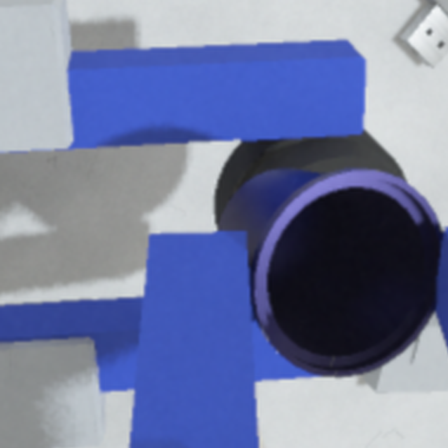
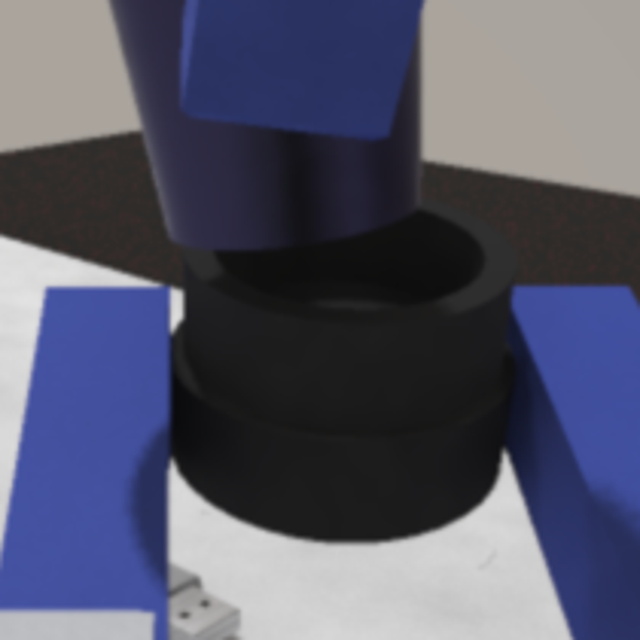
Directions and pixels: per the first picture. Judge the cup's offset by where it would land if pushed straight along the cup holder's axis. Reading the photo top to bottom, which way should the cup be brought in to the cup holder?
Toward the bottom
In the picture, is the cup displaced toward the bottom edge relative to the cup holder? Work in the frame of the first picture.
No
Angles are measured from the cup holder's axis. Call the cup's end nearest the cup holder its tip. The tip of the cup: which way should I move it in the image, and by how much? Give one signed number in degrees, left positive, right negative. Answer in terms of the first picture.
-10°
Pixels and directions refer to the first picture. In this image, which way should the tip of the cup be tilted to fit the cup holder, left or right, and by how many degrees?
Right, 10 degrees
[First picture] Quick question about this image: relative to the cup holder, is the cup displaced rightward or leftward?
It's displaced leftward.
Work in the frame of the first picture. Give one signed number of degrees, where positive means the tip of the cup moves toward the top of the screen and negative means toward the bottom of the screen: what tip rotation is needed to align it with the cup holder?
9
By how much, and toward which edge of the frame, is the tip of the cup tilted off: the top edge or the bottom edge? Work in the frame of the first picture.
9° toward the bottom edge
